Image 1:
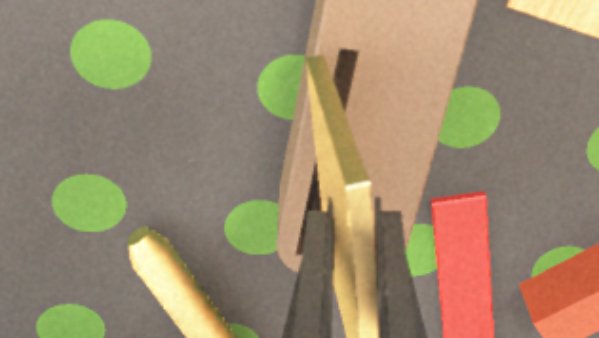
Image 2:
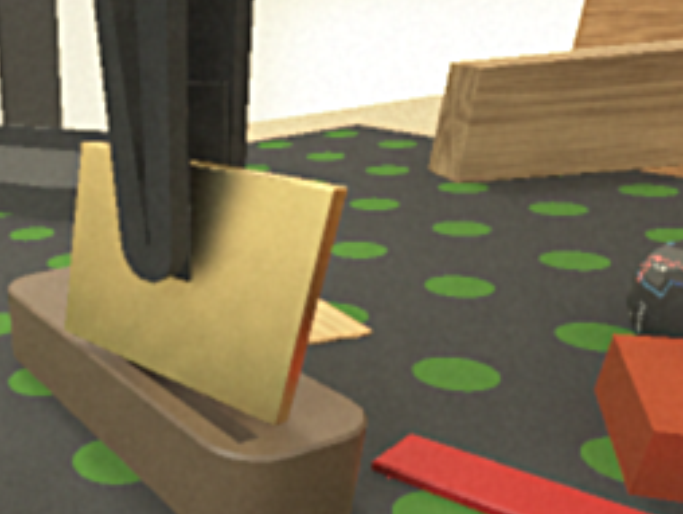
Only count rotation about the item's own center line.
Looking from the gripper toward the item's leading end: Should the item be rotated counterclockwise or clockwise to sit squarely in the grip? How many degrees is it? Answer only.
Clockwise, 4 degrees
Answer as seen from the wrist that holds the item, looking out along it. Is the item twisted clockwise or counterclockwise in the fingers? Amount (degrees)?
Counterclockwise, 4 degrees
